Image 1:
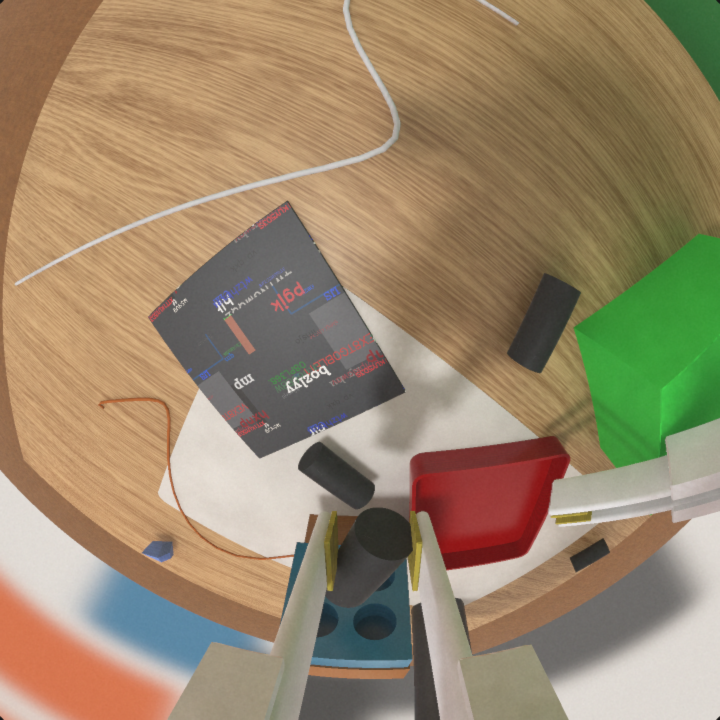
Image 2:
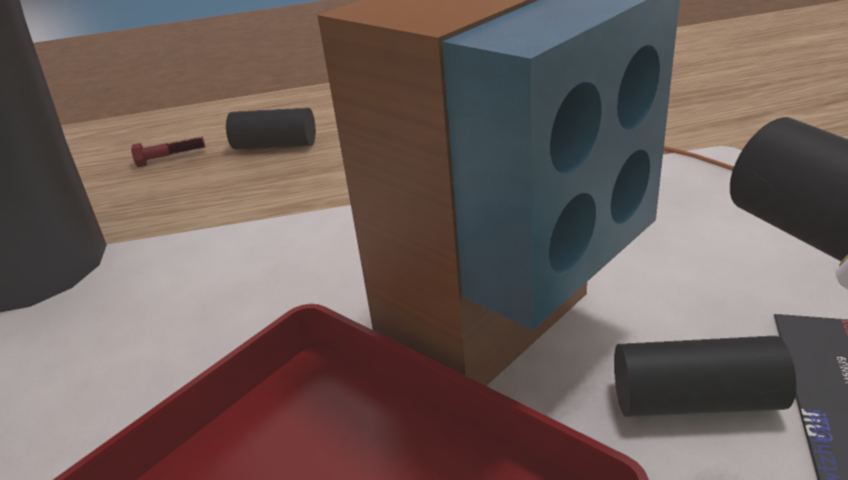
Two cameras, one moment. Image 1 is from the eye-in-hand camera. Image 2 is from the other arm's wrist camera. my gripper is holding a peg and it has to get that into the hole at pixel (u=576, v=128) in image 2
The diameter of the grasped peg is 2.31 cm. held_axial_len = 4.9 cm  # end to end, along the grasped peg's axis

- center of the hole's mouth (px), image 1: [374, 621]
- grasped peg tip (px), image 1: [345, 585]
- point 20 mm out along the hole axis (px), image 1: [375, 610]
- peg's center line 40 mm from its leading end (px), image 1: [376, 545]
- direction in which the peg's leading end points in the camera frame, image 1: [-0.32, 0.86, 0.39]
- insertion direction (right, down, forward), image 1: [0.02, 0.91, 0.41]
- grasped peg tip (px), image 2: [766, 164]
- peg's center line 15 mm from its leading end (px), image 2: [824, 190]
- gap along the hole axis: 42.6 mm
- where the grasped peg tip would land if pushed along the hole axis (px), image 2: [604, 125]
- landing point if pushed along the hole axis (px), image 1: [350, 614]
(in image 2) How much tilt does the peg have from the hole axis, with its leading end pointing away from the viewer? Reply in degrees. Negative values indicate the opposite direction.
+17
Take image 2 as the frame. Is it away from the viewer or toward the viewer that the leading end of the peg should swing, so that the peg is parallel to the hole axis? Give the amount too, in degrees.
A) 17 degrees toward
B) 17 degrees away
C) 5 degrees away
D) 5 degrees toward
A
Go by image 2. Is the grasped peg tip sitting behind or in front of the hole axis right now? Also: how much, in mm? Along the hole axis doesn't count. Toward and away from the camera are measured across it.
behind, 14.2 mm
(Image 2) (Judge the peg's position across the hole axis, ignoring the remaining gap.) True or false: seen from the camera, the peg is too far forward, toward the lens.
False
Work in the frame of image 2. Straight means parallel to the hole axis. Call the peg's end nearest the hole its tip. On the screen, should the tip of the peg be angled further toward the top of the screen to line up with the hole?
No
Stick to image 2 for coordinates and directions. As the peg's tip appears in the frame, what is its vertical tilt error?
Tip tilted up
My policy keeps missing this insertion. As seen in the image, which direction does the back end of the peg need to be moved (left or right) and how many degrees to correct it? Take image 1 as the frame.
Left, 20 degrees
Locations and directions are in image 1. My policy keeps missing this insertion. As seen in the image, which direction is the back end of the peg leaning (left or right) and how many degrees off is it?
Right, 20 degrees
